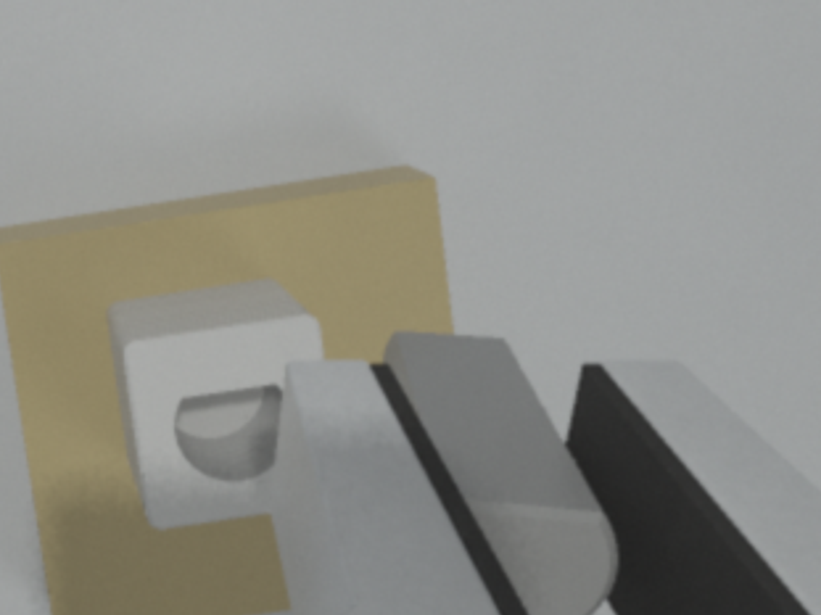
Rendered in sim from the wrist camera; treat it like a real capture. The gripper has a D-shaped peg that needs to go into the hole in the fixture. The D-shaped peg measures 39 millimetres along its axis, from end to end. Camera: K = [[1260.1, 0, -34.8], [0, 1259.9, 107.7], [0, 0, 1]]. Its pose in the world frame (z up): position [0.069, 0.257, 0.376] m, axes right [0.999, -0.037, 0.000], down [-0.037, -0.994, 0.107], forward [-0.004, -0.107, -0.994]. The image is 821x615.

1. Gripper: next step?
Tilt the D-shaped peg's tail end 14° right, pivoting on its leading end. Roll it 9° counterclockwise, as seen from its tail end. Shift the D-shaped peg 17.4 mm left and 10.3 mm down in the image. Then guide it straight in.

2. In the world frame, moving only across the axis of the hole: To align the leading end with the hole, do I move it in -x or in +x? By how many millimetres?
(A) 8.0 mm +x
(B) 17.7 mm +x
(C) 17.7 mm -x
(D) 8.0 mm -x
C

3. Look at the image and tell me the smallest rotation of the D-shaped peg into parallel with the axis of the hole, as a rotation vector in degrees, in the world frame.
[0, 14, 0]

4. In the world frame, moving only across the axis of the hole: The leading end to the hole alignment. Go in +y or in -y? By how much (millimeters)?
9.6 mm -y

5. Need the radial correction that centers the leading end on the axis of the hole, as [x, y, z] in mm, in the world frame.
[-17.7, -9.6, 0.0]

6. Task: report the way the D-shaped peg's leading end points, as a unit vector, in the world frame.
[0.25, 0.01, -0.97]
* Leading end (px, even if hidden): (446, 366)
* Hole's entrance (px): (233, 424)
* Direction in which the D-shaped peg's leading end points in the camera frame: [0.25, -0.12, 0.96]
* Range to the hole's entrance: 14.0 cm
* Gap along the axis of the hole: 12.4 mm
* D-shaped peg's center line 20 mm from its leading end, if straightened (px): (543, 445)
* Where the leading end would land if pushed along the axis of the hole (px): (401, 329)
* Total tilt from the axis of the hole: 14°
